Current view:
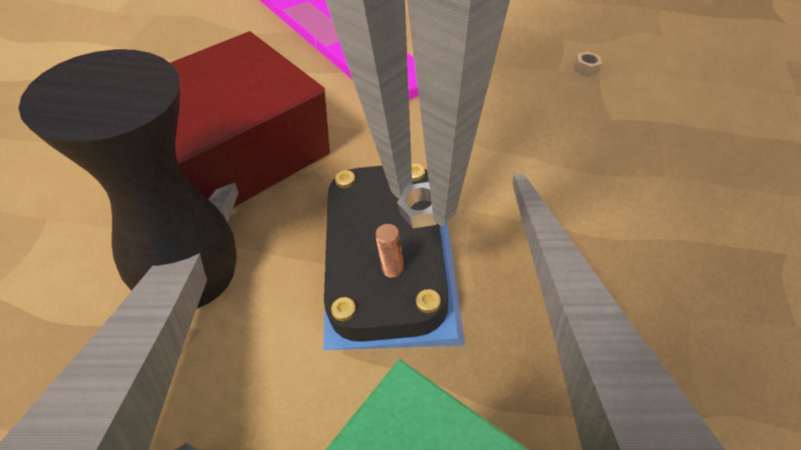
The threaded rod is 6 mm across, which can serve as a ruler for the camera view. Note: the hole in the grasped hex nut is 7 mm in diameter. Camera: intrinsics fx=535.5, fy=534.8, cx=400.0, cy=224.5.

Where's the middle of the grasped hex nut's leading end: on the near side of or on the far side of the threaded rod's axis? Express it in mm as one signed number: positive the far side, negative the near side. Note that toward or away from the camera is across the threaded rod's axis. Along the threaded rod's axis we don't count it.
+3
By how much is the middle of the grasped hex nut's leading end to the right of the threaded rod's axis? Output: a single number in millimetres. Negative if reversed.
+9
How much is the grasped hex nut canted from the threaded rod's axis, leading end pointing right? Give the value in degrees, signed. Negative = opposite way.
+5
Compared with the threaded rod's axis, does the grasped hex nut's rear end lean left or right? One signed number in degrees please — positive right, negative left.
-5
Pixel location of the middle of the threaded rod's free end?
[386, 232]
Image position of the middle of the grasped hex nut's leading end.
[422, 211]
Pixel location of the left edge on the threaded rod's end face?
[375, 233]
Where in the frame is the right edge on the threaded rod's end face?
[398, 231]
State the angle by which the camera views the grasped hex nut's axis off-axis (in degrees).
38
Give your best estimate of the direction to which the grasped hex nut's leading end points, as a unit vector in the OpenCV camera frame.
[0.17, 0.58, 0.80]
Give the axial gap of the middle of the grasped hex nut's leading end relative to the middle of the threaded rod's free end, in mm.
3
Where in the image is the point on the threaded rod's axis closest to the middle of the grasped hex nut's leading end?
[385, 225]
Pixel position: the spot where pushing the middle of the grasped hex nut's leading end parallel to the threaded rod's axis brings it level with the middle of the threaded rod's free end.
[423, 219]
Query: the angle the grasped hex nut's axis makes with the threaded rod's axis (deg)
6
